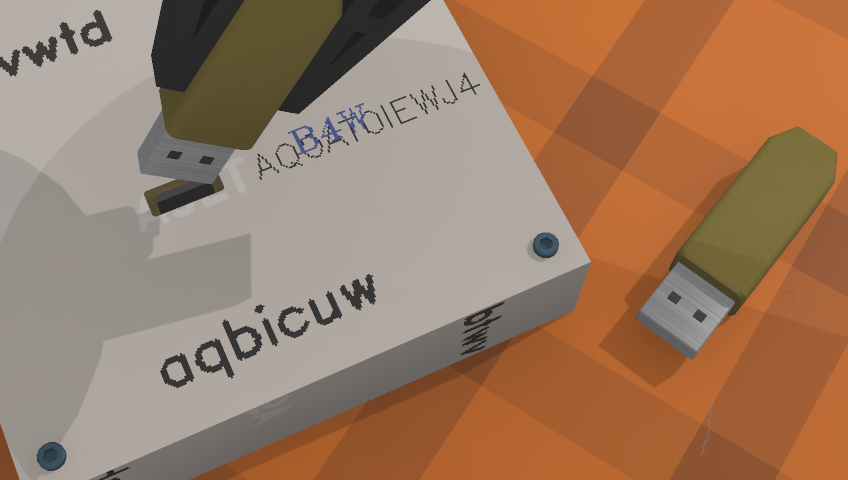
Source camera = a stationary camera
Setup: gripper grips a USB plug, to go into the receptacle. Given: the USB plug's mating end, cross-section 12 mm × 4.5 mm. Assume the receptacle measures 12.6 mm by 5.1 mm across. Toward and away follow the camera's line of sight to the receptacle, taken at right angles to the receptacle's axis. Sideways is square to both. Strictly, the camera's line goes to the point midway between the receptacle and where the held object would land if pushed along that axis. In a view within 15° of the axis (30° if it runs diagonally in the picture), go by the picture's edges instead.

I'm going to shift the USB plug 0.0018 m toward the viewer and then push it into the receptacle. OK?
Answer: Not yet. That move goes the wrong way. Swing the USB plug's rear end 33 deg to the left and 4 deg toward the viewer, pivoting on its bottom. Turn it 14 deg anticlockwise, as seen from its rear end. Shift the USB plug 0.0018 m away from the viewer. Then push it straight in.
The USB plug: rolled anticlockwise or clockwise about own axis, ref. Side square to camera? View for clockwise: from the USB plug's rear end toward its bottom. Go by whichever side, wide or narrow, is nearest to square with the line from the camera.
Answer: Anticlockwise
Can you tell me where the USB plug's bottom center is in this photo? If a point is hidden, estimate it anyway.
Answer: [174, 168]
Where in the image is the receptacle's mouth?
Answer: [184, 190]
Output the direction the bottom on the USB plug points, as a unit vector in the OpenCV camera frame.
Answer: [-0.50, 0.57, 0.65]
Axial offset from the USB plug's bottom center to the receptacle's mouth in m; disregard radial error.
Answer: 0.0113 m
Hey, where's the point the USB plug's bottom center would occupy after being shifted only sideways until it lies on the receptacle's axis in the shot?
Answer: [173, 158]
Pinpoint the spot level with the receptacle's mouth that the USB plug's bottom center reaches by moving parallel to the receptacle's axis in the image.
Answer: [185, 200]
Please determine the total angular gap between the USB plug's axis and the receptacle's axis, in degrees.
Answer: 33
